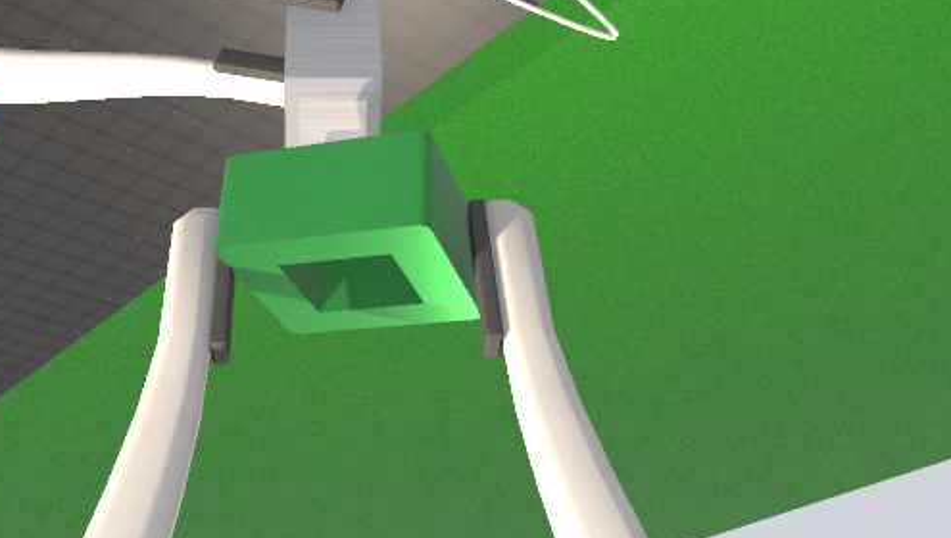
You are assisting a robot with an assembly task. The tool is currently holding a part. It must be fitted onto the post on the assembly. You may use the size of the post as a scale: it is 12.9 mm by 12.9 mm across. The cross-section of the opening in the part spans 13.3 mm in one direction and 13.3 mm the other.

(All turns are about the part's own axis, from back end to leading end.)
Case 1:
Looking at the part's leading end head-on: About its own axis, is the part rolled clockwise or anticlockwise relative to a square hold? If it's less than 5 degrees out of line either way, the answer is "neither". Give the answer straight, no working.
Clockwise

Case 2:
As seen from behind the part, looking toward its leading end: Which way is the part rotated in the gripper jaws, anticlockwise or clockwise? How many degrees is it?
18 degrees anticlockwise

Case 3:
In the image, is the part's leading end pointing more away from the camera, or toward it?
Away
